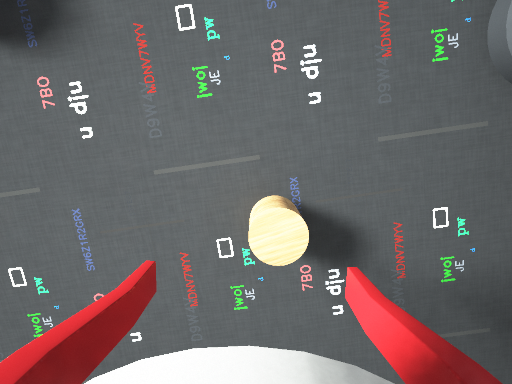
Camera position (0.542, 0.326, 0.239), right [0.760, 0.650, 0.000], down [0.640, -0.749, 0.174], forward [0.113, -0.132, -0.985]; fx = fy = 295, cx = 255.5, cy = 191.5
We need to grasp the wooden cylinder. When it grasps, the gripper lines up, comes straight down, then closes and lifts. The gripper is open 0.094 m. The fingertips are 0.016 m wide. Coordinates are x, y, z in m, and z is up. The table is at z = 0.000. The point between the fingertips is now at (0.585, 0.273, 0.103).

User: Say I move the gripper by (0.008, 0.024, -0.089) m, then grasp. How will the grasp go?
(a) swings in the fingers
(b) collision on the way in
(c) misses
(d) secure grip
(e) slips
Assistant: d

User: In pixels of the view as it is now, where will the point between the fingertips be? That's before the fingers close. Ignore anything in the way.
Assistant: (281, 211)

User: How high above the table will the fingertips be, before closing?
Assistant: 0.014 m
